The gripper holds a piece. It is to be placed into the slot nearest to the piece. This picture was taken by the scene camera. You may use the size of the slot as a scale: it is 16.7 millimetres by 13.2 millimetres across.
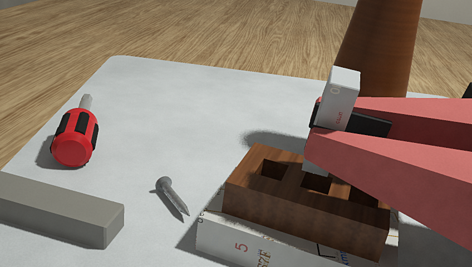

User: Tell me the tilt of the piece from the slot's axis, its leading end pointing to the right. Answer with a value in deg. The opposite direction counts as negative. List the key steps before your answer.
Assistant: Leading end at [315, 163]
30 mm back along its center line: [333, 112]
If it were straight, that would be at [329, 105]
The difference has a component of 5.1 px to the right
At about 2.34 px/mm, that's 5.1 / 2.34 = 2.2 mm
Its top leans asin(2.2 / 30) = 4° that way, so its leading end points to the left
Answer: -4
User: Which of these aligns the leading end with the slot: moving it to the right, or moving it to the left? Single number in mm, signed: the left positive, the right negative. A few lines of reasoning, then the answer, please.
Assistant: Leading end at [315, 163], slot at [316, 182]
Gap along the axis ≈ 8.0 mm
Pushed straight in, it lands at [312, 178]
Its miss has a component of 5.5 px to the left
Scale that way ≈ 2.14 px/mm
Offset = 5.5 / 2.14 = 2.6 mm
Answer: -2.6
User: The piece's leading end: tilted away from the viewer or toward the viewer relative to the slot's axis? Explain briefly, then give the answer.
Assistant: Leading end at [315, 163]
30 mm back along its center line: [333, 112]
If it were straight, that would be at [329, 105]
The difference has a component of 4.8 px toward the viewer
At about 0.8 px/mm, that's 4.8 / 0.8 = 6.0 mm
Its top leans asin(6.0 / 30) = 12° that way, so its leading end points away from the viewer
Answer: Away
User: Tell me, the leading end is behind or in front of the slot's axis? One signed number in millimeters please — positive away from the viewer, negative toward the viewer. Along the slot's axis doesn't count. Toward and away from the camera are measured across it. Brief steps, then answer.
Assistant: Leading end at [315, 163], slot at [316, 182]
Gap along the axis ≈ 8.0 mm
Pushed straight in, it lands at [312, 178]
Its miss has a component of 2.9 px away from the viewer
Scale that way ≈ 1.04 px/mm
Offset = 2.9 / 1.04 = 2.8 mm
Answer: 2.8
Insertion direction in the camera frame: [-0.12, 0.89, 0.44]
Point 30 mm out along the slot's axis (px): [331, 125]
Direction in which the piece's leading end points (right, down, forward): [-0.13, 0.77, 0.62]
